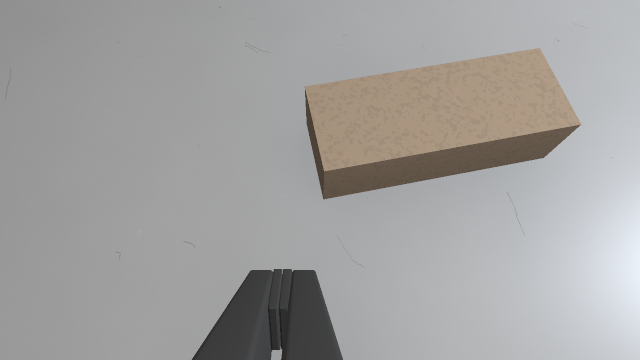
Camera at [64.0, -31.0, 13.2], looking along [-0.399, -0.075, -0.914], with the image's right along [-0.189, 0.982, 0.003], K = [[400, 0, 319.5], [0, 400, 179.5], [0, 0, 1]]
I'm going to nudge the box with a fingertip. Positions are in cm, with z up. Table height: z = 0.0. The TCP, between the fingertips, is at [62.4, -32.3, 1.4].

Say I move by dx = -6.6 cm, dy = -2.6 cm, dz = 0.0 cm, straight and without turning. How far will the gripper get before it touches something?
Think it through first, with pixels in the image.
Path of the gripper's tip: [284, 289] to [254, 90]
Height above the table: 1.4 cm to 1.4 cm
Nothing is in the way.
Answer: All the way
